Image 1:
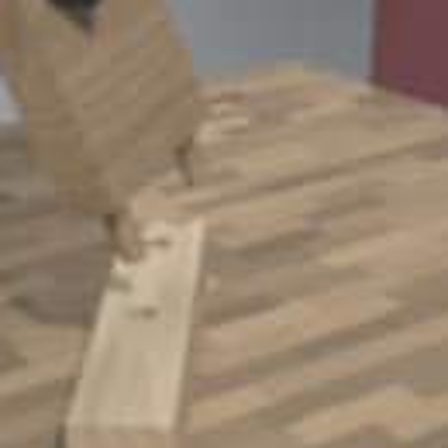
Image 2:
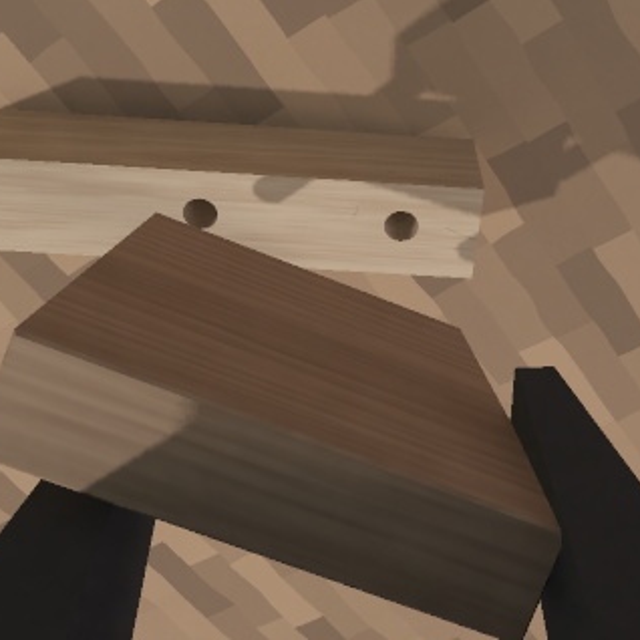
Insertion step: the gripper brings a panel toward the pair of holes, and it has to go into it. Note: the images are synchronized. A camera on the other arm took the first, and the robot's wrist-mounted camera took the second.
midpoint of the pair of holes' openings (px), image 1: x=149, y=276
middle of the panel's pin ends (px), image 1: x=170, y=219
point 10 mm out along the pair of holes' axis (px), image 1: x=147, y=238
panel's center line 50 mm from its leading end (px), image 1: x=81, y=18
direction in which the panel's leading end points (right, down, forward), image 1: [0.40, 0.83, 0.39]
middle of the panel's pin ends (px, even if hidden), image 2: x=299, y=284
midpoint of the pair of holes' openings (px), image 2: x=301, y=220
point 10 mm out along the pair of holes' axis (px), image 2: x=296, y=247
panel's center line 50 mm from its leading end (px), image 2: x=289, y=375
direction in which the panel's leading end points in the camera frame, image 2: [-0.06, -0.09, 0.99]
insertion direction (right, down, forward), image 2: [0.01, -0.45, 0.89]
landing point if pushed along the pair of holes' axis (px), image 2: x=305, y=243
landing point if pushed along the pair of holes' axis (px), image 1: x=172, y=274
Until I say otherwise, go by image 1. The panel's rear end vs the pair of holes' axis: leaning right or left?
left
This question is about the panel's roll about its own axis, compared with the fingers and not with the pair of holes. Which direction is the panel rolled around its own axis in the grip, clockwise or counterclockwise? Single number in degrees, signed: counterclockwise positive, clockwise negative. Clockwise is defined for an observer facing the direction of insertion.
-23
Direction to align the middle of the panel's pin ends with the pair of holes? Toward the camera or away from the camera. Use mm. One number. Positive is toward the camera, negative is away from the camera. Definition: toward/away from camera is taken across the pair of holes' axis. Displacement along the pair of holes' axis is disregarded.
0.4
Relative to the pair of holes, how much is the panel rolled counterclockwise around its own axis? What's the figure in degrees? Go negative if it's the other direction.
-19
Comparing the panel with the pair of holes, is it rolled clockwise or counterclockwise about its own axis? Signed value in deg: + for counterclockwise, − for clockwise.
-19
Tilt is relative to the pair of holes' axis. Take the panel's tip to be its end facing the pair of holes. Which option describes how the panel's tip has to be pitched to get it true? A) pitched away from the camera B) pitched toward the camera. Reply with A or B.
A
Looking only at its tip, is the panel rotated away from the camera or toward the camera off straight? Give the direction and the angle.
Toward the camera, 5°
